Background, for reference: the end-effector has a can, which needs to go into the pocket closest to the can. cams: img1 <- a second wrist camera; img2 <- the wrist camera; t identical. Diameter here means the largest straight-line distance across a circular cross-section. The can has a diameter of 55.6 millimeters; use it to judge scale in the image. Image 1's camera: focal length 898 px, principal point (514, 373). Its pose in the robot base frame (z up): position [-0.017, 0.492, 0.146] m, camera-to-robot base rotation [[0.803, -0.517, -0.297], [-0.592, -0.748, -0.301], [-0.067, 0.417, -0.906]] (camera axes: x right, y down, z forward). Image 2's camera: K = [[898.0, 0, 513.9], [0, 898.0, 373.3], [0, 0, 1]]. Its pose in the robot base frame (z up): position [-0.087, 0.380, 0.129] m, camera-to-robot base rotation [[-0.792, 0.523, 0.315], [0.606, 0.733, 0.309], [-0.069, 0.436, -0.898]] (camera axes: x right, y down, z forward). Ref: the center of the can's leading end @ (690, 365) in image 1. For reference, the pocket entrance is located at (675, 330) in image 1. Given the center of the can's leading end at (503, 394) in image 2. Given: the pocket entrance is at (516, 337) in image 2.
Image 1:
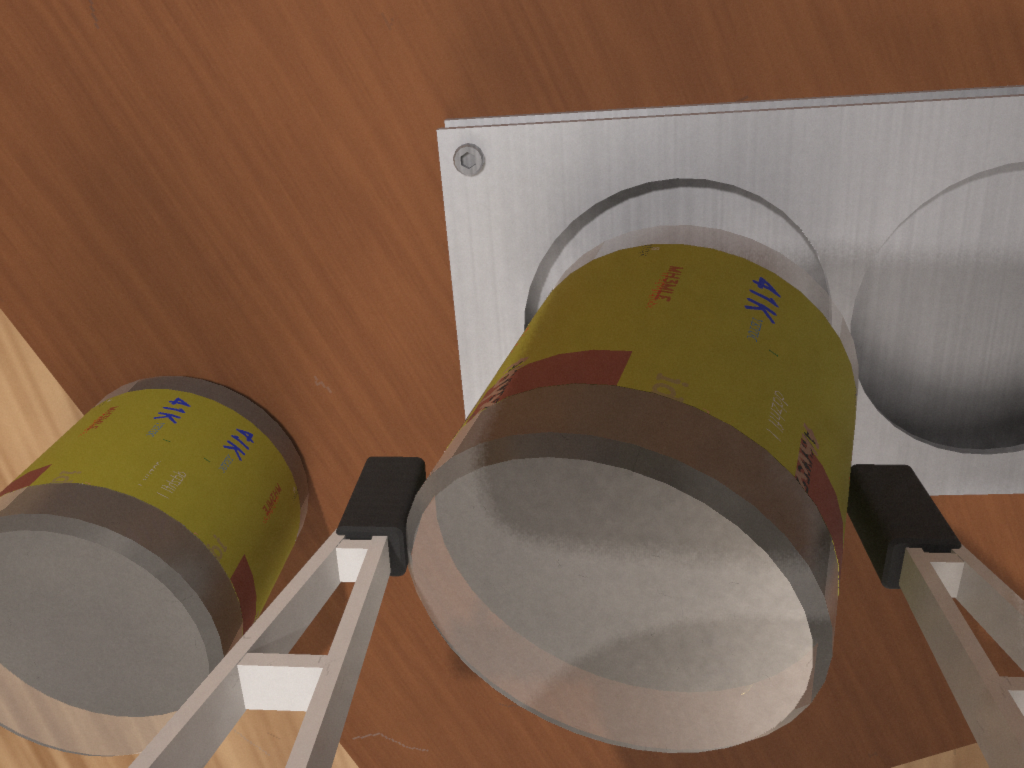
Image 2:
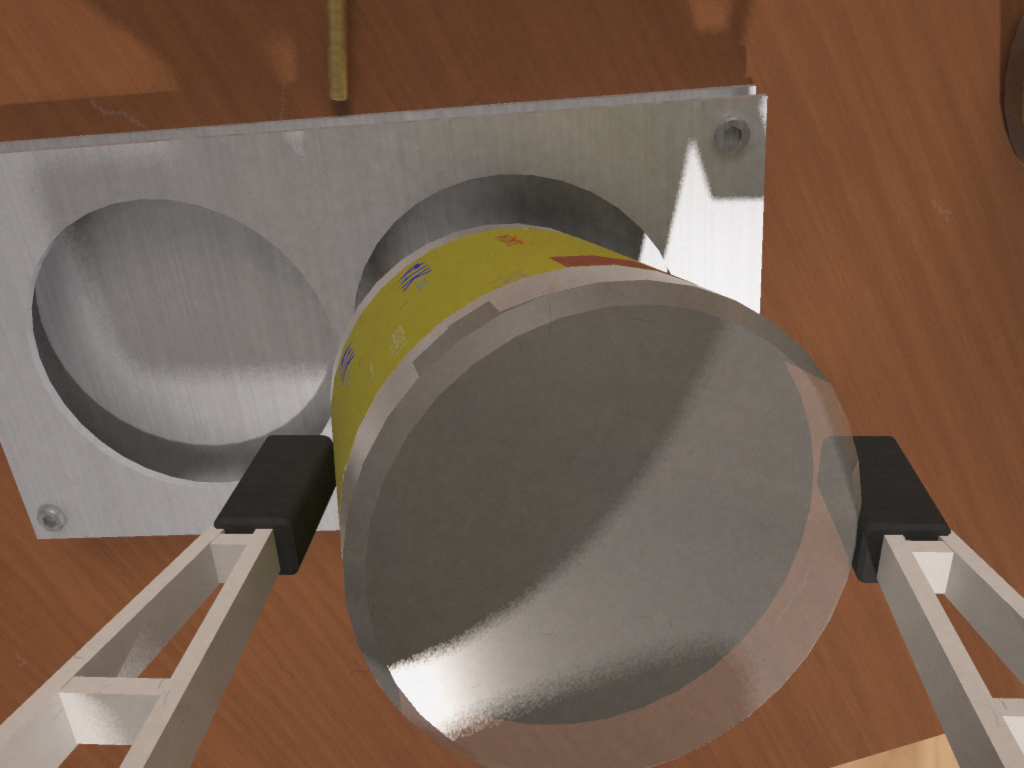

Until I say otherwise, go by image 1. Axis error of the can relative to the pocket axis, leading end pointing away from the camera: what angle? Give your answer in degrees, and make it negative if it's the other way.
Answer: -5.0
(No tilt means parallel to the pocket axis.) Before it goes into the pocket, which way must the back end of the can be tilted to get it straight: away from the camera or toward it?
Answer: The back end must be tilted 5.0° toward the camera.
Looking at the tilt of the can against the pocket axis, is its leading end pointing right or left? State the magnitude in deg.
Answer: 19.0 degrees right
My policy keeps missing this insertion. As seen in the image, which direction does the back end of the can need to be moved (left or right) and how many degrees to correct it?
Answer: Right, 19.0 degrees
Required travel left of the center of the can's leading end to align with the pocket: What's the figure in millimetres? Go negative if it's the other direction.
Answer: 1.0
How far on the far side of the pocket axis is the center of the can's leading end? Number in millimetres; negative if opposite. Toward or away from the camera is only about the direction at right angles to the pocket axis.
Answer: -1.1
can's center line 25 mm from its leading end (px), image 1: (659, 452)
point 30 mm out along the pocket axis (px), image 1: (692, 397)
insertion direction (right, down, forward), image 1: [0.07, -0.42, 0.91]
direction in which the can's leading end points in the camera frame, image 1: [0.35, -0.55, 0.76]
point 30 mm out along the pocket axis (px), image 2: (502, 416)
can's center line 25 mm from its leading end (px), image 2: (541, 444)
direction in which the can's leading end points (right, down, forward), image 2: [-0.22, -0.25, 0.94]
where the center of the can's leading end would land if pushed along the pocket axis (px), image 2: (512, 344)
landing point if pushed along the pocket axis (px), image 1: (679, 323)
